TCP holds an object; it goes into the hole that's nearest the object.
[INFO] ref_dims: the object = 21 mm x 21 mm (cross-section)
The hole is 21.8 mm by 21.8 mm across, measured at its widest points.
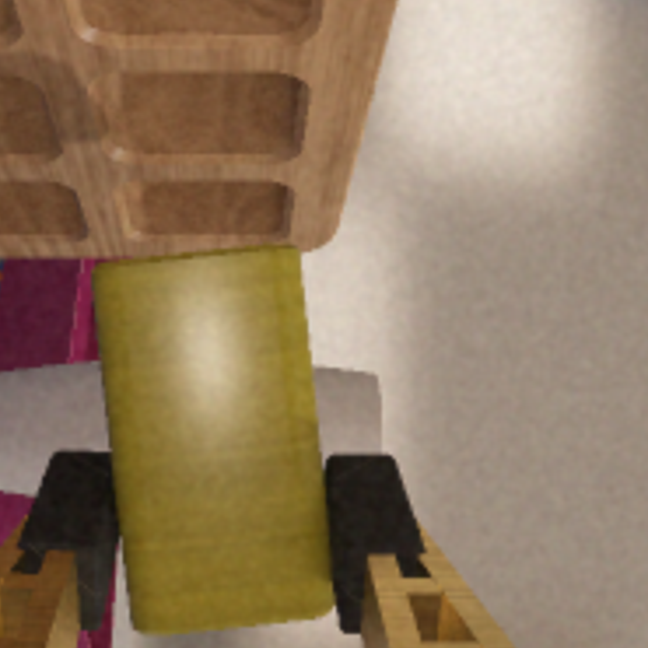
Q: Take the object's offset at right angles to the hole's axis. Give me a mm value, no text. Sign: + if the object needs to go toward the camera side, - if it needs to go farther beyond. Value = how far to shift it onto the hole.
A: -2.0
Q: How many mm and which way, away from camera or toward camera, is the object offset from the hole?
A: 2.0 mm toward the camera.
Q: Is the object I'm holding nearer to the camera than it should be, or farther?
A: It's nearer than it should be.
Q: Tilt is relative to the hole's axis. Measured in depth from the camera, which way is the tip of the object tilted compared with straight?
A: Toward the camera
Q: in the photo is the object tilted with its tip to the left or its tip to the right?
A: left
